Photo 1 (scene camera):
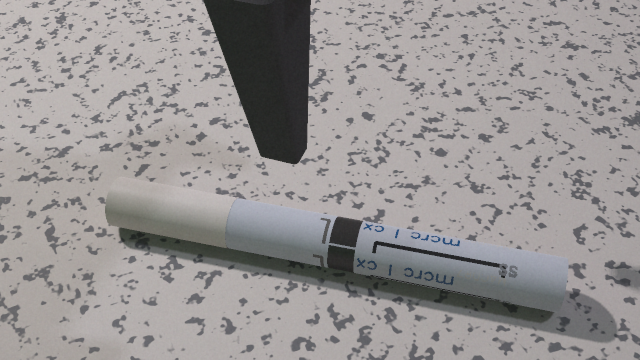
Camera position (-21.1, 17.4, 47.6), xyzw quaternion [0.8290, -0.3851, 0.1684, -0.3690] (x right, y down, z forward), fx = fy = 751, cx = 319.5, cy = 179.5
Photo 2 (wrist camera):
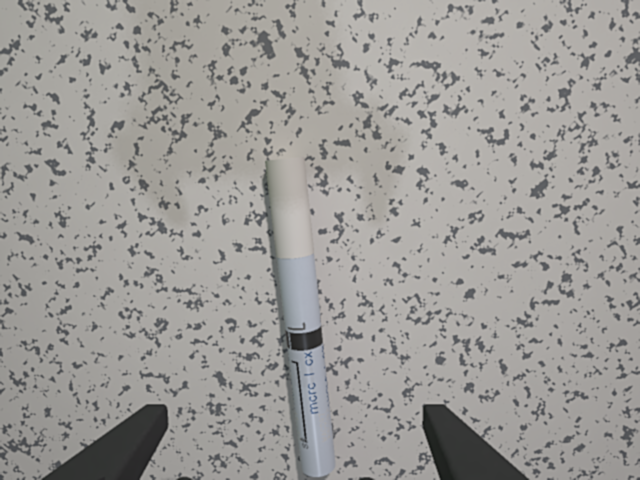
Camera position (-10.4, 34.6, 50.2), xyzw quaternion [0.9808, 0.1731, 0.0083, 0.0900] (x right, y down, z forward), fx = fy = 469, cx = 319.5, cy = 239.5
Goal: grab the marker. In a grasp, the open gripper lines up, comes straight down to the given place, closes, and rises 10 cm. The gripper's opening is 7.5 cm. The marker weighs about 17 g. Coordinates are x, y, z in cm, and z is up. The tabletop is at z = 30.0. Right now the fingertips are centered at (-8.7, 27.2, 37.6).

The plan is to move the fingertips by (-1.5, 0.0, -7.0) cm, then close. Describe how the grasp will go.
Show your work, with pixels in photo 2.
Open fingertips: (188, 319) and (359, 318)
Their height above the table: 0.6 cm
Way in: clear.
The fingers overlap it by 1.0 cm from their tips.
Width at the pads: 1.5 cm
Once gripped, the pads press on it head-on.
Weight: about 17 g
Center of mass: (302, 320), 0.0 cm horizontally from the middle of where it's gripped
The pads can hold that.
Answer: It's held firmly, and lifts cleanly.
